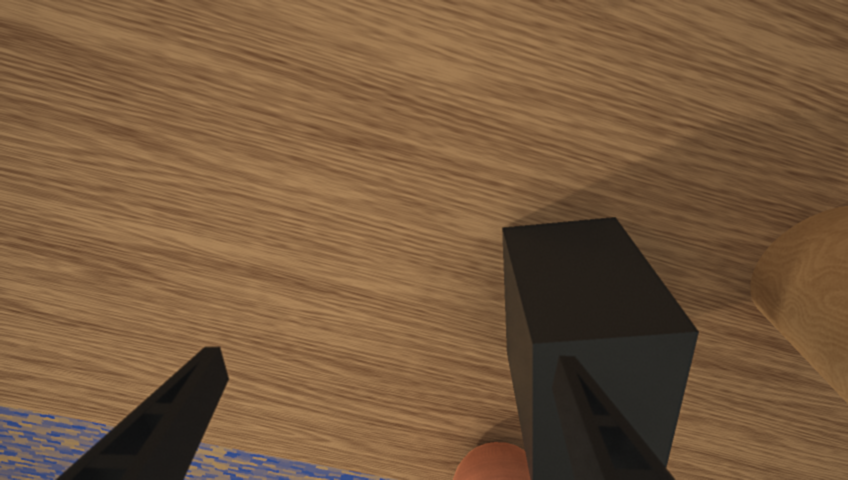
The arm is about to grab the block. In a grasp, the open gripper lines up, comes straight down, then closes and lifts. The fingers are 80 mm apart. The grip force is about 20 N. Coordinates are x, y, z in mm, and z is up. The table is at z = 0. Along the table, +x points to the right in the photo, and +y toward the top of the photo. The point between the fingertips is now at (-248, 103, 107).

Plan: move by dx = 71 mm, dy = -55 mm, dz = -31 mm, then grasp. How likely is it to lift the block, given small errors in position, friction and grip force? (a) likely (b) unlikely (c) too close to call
c

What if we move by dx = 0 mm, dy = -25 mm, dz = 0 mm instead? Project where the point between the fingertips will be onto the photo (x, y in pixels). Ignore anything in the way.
(393, 434)

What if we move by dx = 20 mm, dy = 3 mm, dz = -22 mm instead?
(467, 302)
